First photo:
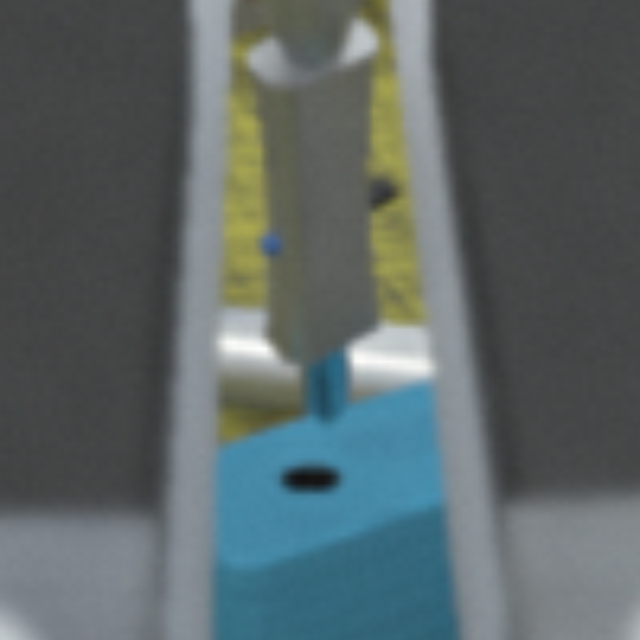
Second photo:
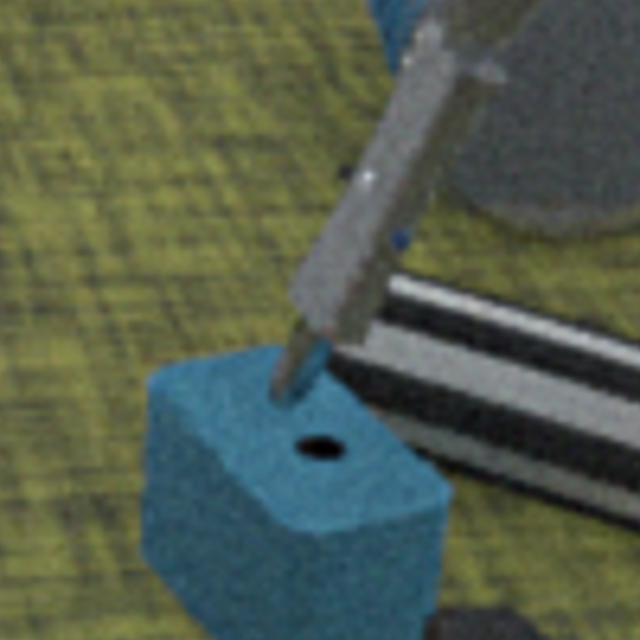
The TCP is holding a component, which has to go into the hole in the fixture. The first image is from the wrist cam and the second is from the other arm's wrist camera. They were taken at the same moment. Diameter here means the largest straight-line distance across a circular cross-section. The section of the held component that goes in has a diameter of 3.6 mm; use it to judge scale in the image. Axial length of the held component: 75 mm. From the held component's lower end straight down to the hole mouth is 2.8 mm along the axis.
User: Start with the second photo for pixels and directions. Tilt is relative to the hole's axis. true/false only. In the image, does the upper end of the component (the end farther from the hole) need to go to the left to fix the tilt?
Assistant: true
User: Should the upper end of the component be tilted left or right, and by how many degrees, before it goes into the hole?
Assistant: Left, 20 degrees
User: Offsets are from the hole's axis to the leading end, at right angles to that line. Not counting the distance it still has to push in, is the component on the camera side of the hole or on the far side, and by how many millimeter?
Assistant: On the far side, 1.3 mm.
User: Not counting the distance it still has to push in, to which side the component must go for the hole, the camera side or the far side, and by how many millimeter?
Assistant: To the camera side, 1.3 mm.
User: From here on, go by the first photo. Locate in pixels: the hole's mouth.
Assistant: x=310, y=478
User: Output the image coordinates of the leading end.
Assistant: x=326, y=417
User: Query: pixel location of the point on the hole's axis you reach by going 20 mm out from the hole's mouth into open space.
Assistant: x=300, y=220
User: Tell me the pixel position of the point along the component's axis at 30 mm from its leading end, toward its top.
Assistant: x=314, y=101
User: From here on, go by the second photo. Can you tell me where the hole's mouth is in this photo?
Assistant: x=321, y=447
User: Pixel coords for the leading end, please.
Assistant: x=278, y=405
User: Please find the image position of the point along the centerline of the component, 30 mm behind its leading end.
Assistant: x=438, y=98
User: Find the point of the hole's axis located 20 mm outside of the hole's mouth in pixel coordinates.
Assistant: x=342, y=227
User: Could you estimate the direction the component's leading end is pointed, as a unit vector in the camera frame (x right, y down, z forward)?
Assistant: [-0.38, 0.72, 0.58]
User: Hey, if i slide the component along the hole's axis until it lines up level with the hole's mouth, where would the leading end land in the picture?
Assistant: x=275, y=435
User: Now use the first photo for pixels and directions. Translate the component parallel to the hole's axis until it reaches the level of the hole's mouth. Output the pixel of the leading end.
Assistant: x=327, y=451
